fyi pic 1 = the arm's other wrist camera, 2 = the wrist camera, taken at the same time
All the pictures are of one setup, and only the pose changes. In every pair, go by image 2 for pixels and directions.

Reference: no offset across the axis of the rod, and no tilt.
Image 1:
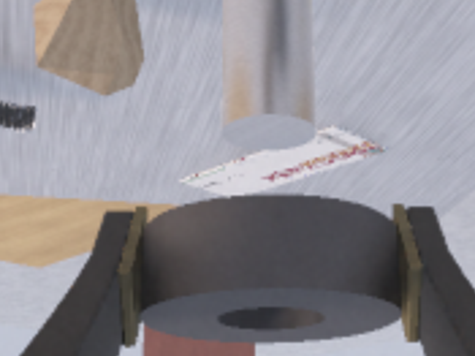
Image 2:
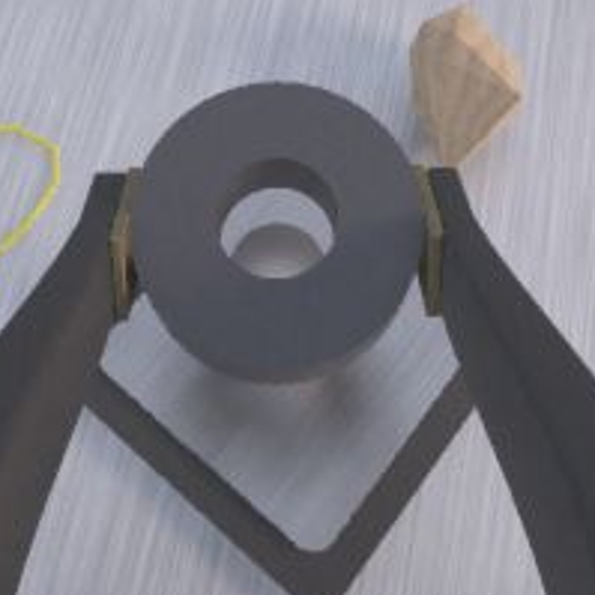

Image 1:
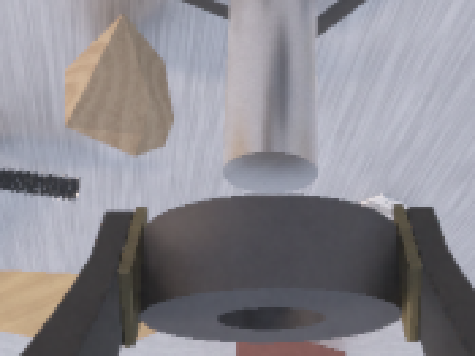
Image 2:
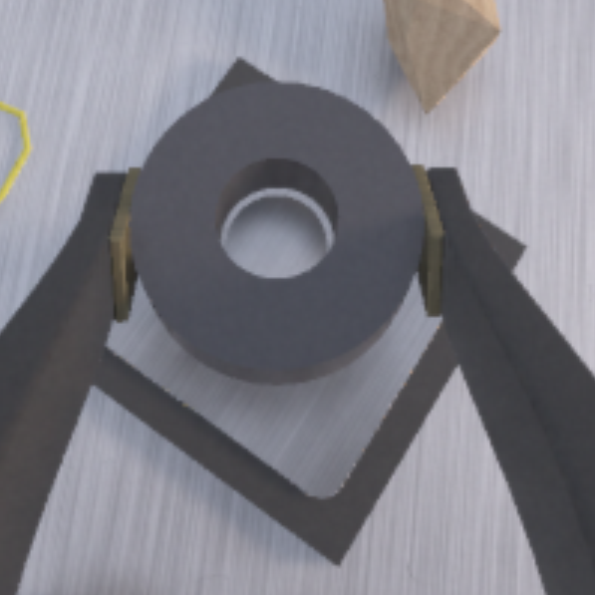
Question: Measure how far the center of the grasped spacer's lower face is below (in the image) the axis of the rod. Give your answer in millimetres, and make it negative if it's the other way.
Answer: 1.7
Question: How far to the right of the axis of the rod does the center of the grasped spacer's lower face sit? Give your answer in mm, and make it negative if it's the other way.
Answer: -0.2
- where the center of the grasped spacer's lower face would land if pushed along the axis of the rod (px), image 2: [275, 254]
